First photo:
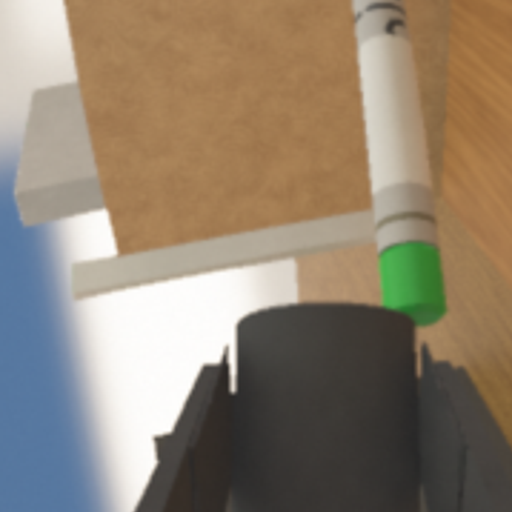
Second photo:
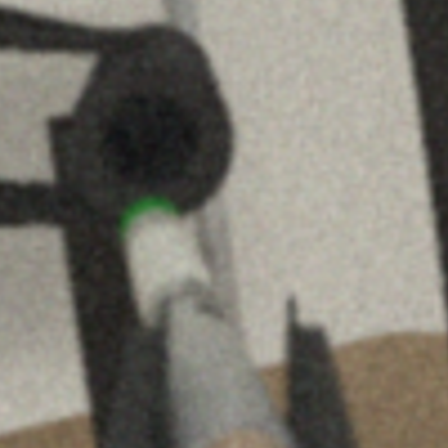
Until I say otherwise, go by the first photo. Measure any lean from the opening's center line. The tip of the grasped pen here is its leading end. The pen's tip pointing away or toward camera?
toward
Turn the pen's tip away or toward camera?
away
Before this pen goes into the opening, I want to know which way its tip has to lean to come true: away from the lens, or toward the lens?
Away from the lens
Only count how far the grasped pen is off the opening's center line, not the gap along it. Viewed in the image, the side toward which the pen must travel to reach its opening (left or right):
Left
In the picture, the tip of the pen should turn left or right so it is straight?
left
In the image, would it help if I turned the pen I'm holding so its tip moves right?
No
